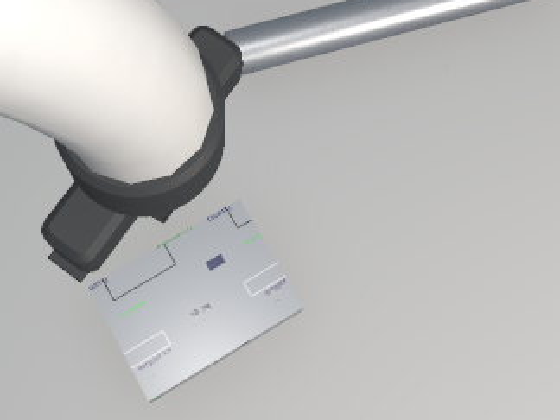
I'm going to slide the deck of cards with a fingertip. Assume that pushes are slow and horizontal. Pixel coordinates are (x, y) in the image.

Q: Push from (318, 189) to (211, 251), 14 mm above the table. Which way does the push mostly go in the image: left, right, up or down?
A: left

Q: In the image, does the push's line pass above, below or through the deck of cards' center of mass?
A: Above it

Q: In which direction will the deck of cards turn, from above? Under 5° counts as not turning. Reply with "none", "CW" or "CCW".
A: CCW
